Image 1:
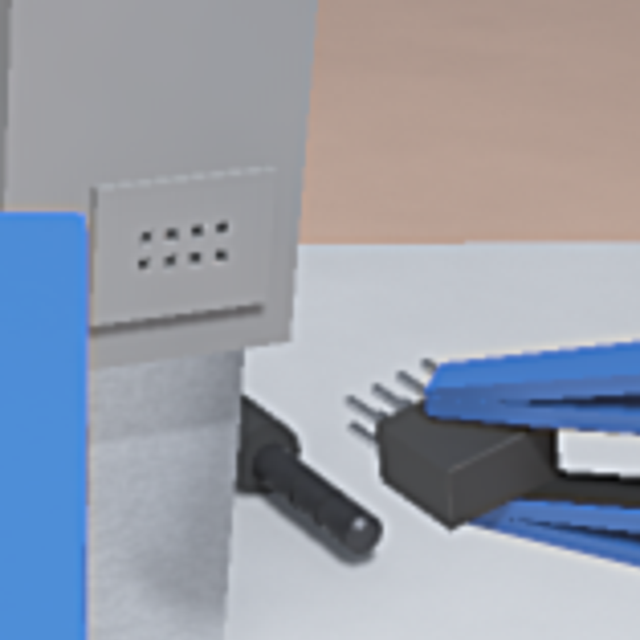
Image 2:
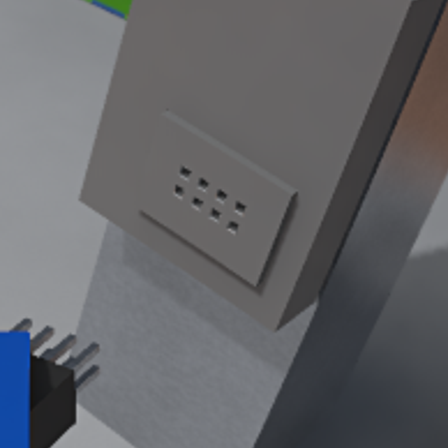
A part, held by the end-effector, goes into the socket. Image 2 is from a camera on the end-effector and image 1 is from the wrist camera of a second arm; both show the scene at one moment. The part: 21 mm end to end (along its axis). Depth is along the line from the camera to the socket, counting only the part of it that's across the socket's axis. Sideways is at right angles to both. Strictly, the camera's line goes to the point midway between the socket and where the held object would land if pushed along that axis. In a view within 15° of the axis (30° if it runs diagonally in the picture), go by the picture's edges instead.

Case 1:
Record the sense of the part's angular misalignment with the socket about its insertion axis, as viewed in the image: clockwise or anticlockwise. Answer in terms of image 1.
anticlockwise
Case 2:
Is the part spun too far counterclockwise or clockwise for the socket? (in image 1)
Counterclockwise
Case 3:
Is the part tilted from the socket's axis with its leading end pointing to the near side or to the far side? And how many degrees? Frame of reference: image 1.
7° to the near side
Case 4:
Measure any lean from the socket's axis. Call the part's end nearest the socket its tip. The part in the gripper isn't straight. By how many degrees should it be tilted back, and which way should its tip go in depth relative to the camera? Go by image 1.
7°, tip away from the camera
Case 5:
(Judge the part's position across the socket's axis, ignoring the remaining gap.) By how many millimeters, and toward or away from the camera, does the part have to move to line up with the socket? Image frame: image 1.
7.0 mm toward the camera.
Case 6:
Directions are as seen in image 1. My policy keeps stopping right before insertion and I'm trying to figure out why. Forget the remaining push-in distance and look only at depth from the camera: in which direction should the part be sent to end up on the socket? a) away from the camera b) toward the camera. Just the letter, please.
b
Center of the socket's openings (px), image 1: (184,247)
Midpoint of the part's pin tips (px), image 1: (388,395)
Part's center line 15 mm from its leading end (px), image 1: (471,451)
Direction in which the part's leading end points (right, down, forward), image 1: [-0.52, -0.42, 0.74]
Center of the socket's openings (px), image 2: (208,200)
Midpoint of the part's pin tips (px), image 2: (62,345)
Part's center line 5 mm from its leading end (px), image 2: (40,364)
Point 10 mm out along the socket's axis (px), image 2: (171,221)
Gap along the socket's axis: 3.99 cm
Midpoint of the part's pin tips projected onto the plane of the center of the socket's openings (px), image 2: (229,241)
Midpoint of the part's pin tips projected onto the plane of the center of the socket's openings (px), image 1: (221,276)
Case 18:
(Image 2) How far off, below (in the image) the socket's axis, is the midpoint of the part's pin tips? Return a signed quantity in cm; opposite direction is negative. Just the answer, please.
0.70
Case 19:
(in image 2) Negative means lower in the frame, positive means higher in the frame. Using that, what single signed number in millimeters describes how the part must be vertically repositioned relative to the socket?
+7.0 mm
